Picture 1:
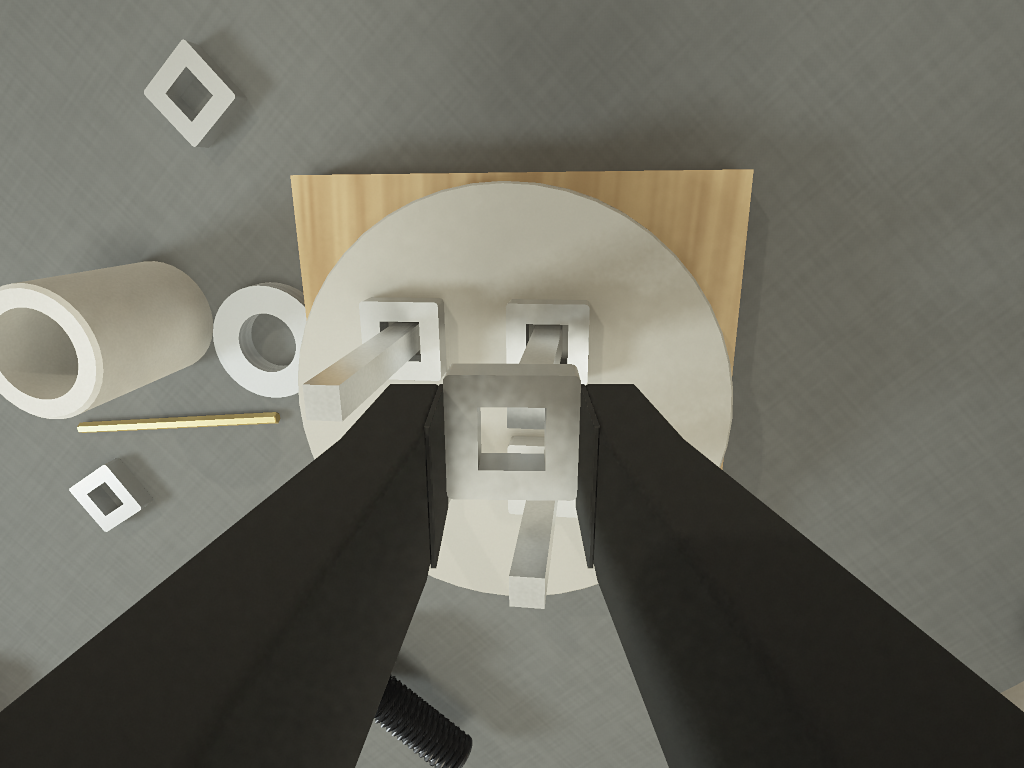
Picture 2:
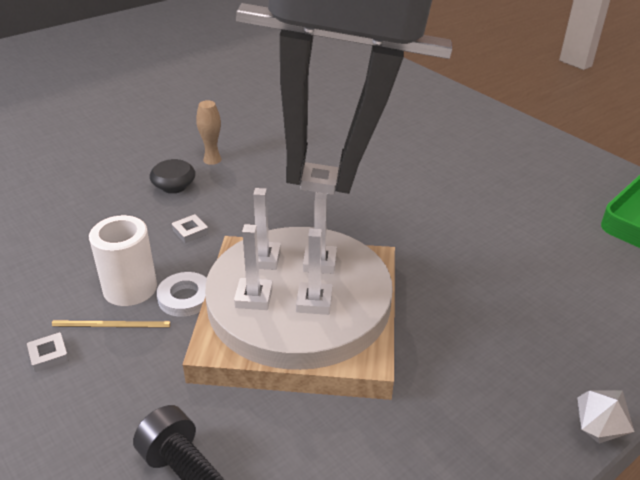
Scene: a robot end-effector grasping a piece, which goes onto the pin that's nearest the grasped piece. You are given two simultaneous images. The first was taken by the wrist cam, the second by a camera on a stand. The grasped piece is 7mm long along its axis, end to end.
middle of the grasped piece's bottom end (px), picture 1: x=512, y=423
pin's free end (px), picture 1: x=526, y=410
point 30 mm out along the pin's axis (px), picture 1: x=501, y=490
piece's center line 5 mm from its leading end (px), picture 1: x=512, y=435
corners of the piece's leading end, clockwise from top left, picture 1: x=448, y=362, x=577, y=363, x=573, y=481, x=451, y=480
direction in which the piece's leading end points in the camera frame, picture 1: [0.02, -0.30, 0.95]
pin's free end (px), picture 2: x=320, y=195
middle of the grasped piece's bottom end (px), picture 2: x=319, y=183
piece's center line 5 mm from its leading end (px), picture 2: x=319, y=176
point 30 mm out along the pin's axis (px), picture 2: x=321, y=152
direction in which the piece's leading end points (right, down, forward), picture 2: [-0.11, 0.78, 0.61]
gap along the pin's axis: 8.2 mm
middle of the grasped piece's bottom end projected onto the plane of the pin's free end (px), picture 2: x=318, y=194
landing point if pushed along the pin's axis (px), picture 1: x=518, y=406

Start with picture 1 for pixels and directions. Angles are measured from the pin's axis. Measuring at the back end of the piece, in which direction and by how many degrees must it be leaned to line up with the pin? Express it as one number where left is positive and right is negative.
+6°

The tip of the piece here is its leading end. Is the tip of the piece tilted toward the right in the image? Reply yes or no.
no

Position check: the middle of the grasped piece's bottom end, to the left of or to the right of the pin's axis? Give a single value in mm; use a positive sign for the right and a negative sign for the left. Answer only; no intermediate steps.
-1.5

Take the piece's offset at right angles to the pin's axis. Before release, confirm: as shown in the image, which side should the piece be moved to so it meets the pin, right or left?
Right

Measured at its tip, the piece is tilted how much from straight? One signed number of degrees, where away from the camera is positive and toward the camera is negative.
+2°

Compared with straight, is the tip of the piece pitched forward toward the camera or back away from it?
The tip is pitched back away from the camera.

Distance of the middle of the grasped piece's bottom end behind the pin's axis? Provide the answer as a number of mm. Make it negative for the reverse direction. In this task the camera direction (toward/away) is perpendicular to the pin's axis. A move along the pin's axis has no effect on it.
-0.2
